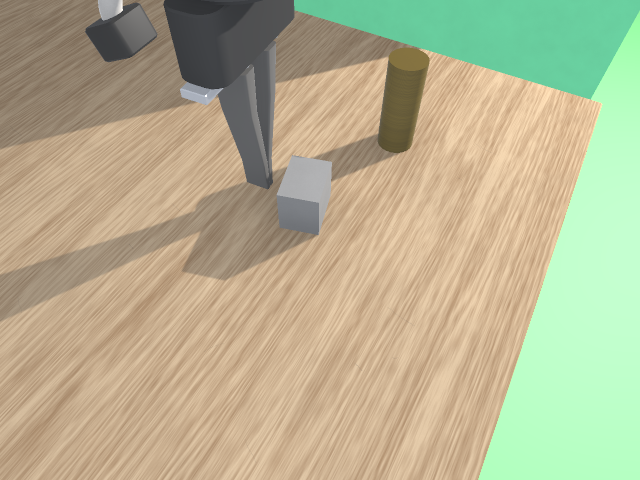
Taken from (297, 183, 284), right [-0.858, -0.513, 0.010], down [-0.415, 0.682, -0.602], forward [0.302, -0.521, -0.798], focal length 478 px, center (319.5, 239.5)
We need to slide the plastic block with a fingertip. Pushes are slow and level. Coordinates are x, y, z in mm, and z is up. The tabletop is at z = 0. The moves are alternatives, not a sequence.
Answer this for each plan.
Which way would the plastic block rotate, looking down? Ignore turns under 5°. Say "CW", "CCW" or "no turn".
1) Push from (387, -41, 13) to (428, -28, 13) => CCW
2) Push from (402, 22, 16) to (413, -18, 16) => CCW
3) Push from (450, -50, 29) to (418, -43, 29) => CW
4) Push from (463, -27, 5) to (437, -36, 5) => CW
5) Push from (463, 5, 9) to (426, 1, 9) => CCW
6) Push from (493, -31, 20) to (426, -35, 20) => CW
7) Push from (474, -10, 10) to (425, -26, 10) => CW
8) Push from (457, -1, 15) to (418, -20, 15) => CCW
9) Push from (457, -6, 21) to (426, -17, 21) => CCW
